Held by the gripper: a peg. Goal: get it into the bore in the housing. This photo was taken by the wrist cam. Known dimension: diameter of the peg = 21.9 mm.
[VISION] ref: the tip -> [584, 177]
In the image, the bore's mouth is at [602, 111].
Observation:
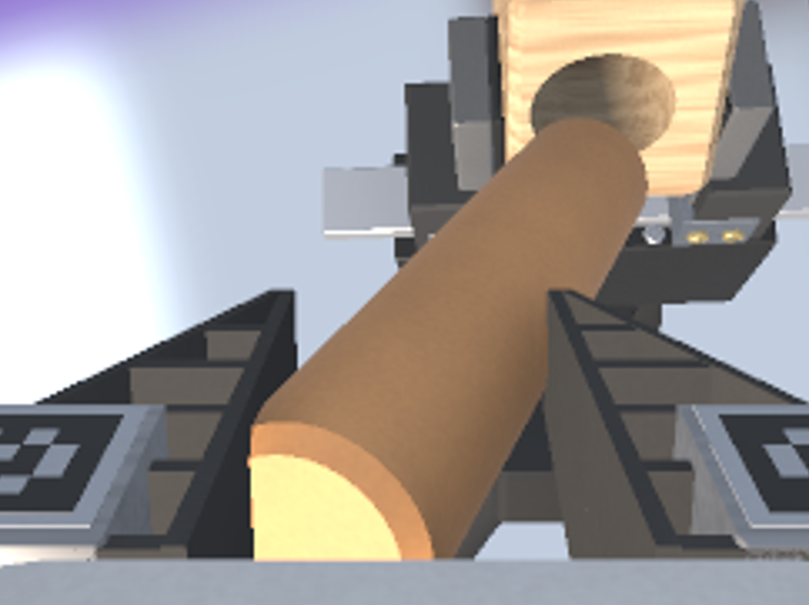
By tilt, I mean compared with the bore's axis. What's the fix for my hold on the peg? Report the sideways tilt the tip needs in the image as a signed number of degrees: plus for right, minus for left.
-15°

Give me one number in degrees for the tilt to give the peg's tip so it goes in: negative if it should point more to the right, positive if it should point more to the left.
+15°

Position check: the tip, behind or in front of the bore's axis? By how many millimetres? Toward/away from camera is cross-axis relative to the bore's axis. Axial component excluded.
Behind, 1 mm

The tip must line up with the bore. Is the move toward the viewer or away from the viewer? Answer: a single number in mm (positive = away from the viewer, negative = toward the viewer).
-1

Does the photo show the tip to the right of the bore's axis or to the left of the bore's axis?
Left

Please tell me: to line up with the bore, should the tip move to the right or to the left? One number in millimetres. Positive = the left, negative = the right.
-5

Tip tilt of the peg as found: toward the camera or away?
As found, the tip is tilted 30° away from the camera.
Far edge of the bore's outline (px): [611, 161]
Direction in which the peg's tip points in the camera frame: [0.36, -0.27, 0.89]
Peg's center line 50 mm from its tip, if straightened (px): [627, 439]
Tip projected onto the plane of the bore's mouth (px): [575, 120]
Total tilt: 33°
